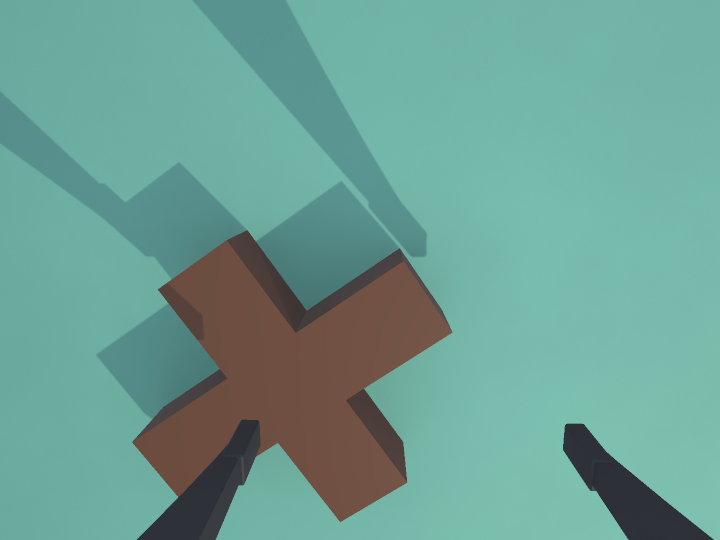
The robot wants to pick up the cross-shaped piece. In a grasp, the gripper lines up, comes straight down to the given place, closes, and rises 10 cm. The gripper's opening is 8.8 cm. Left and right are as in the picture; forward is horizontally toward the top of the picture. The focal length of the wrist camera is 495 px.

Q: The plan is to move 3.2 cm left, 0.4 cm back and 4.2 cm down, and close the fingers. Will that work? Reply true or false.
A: false

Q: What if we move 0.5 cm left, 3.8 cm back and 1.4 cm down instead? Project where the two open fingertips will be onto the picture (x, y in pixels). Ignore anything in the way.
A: (259, 514) and (522, 519)

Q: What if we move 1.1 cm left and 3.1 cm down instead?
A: (248, 387) and (497, 389)

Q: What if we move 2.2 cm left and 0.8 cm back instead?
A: (189, 457) and (486, 461)

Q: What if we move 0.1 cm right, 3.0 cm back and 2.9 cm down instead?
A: (284, 467) and (529, 470)

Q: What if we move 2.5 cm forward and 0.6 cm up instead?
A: (251, 360) and (579, 363)

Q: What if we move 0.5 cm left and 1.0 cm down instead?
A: (251, 416) and (534, 419)

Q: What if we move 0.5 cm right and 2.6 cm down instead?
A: (291, 393) and (548, 395)

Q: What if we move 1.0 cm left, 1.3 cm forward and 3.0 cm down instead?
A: (249, 353) and (503, 355)
